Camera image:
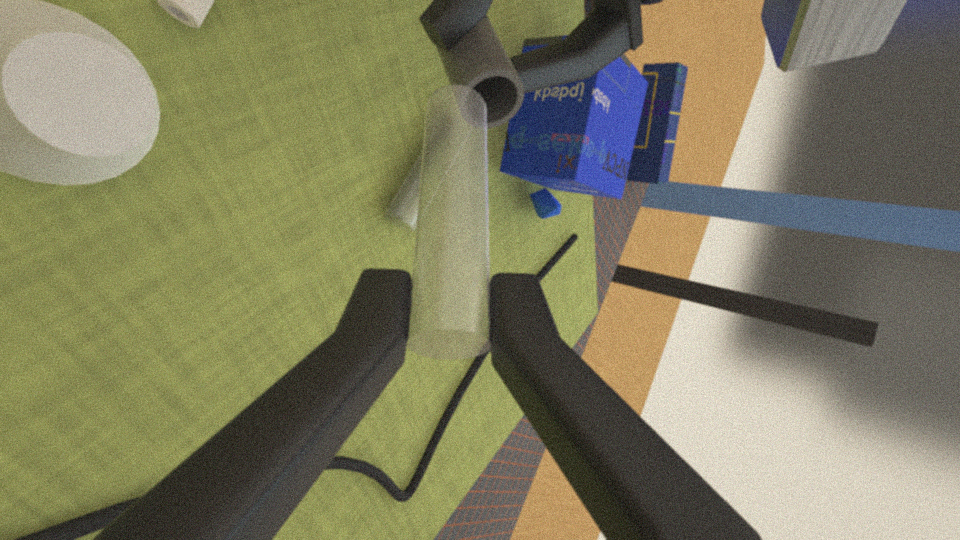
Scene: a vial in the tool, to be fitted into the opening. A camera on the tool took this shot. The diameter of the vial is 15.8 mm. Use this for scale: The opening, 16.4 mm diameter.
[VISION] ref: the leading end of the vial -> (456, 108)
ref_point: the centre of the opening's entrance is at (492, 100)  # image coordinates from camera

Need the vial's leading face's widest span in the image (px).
54 px

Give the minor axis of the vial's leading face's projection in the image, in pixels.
44 px

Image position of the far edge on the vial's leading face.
(465, 128)

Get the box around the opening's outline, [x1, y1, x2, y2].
[466, 76, 517, 123]

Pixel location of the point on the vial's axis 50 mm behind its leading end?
(451, 270)

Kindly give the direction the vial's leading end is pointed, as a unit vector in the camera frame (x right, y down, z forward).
[-0.01, -0.86, 0.51]

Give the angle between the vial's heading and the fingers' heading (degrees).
19 deg

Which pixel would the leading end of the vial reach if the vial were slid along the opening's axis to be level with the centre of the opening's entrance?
(445, 78)

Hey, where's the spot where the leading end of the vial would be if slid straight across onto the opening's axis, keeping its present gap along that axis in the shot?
(504, 129)

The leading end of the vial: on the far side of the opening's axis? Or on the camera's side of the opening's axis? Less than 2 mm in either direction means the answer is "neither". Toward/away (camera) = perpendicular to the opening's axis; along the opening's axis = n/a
camera's side

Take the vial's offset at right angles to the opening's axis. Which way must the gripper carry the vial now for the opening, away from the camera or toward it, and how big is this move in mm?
Away from the camera, 13.8 mm.

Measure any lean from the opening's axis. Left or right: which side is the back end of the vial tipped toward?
Left

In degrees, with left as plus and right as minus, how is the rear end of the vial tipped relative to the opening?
+14°

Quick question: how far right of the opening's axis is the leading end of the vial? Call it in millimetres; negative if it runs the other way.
-10.0

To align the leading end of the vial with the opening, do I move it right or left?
right
